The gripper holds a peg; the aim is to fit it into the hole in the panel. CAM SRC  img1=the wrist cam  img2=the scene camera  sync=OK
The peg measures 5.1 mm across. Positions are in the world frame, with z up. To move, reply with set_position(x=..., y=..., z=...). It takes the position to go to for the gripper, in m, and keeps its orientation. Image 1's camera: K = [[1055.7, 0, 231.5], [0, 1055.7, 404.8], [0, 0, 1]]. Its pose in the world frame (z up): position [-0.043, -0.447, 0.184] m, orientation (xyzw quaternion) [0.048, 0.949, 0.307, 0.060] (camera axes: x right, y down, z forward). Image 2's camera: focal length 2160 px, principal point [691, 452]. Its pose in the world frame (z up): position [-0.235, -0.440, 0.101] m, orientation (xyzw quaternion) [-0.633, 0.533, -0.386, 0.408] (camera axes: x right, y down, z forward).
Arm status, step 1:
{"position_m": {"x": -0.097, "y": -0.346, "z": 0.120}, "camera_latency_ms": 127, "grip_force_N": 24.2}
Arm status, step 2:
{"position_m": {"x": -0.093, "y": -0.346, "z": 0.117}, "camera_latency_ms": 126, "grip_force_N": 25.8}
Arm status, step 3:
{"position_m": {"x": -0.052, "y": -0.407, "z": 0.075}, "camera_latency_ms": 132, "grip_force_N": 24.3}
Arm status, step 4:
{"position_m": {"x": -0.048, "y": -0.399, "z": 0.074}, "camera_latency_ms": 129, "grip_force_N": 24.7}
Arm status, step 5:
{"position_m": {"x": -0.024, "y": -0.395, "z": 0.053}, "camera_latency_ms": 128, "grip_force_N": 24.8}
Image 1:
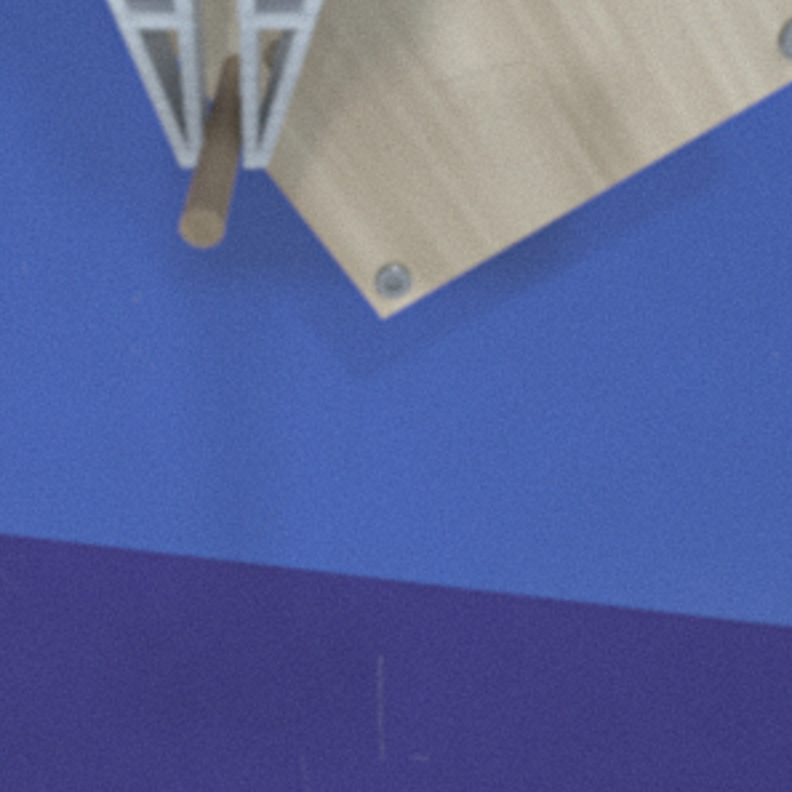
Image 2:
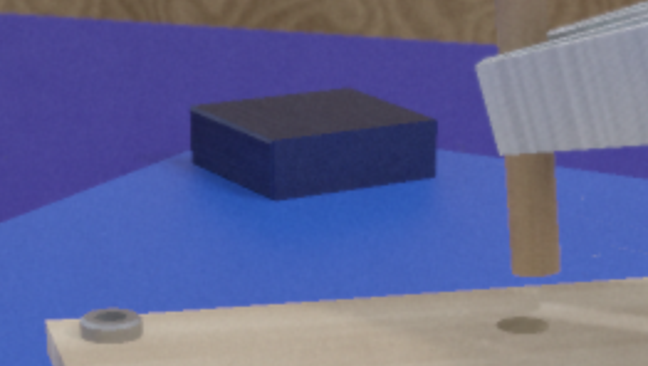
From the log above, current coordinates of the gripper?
{"x": -0.024, "y": -0.395, "z": 0.053}

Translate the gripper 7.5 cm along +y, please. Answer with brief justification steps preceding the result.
Now at {"x": -0.024, "y": -0.395, "z": 0.053}
Move by {"x": 0.000, "y": 0.075, "z": 0.000}
x: -0.024 + 0.000 = -0.024
y: -0.395 + 0.075 = -0.320
z: 0.053 + 0.000 = 0.053
=> set_position(x=-0.024, y=-0.320, z=0.053)

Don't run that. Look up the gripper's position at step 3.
{"x": -0.052, "y": -0.407, "z": 0.075}

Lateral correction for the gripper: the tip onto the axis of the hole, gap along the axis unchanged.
set_position(x=-0.030, y=-0.395, z=0.053)
